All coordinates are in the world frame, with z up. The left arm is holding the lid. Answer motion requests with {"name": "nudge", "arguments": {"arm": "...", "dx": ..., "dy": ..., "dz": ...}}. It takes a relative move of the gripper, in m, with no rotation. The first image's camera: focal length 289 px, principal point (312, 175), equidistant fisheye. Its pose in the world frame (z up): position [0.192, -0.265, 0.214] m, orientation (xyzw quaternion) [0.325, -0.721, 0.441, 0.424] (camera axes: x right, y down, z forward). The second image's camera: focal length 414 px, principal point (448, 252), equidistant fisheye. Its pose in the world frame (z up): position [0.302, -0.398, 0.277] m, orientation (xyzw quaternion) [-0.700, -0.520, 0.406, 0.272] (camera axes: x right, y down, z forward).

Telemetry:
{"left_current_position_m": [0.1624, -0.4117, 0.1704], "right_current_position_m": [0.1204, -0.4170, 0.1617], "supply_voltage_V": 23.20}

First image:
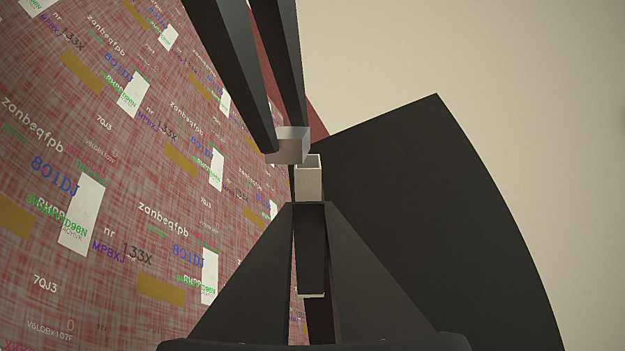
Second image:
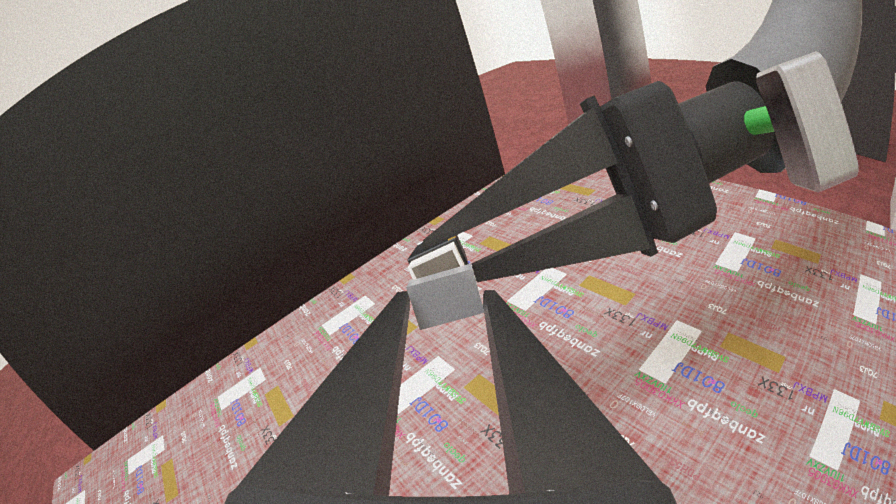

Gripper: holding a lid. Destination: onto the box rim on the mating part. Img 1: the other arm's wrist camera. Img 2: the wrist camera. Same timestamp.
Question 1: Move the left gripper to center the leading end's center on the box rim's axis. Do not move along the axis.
{"name": "nudge", "arguments": {"arm": "left", "dx": -0.0041, "dy": -0.0010, "dz": 0.0089}}
